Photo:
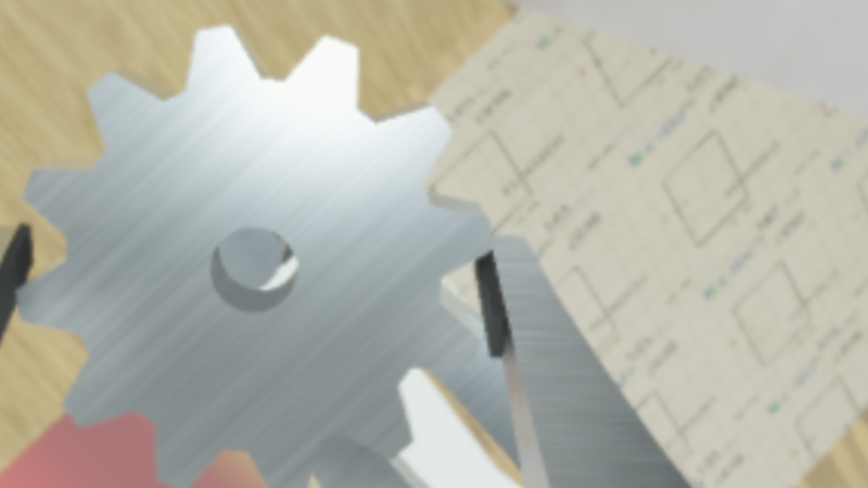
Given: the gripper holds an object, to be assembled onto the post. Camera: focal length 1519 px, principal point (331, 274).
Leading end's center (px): (259, 250)
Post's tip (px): (244, 255)
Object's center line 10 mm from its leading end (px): (255, 264)
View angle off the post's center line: 12°
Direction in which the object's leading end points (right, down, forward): [0.00, -0.17, 0.99]
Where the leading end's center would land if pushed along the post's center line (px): (263, 240)
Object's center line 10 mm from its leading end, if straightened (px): (252, 267)
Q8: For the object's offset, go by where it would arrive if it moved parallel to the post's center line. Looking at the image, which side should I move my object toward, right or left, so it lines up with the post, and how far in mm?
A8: Left, 2.3 mm
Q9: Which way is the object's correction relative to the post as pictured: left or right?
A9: Left
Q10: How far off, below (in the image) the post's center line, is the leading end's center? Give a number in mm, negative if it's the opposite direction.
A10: -1.8
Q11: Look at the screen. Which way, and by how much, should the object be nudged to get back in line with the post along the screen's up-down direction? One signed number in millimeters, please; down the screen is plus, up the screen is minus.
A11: +1.8 mm
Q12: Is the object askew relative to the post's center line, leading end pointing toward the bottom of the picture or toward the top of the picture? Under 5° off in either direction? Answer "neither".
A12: neither
